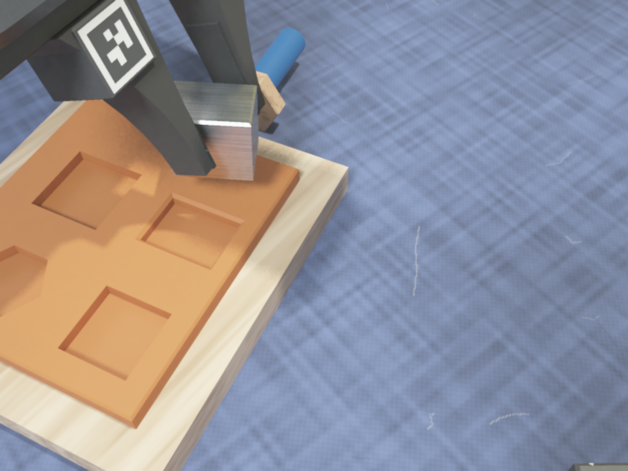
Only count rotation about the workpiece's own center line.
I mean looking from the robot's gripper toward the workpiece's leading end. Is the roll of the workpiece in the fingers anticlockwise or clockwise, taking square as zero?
anticlockwise
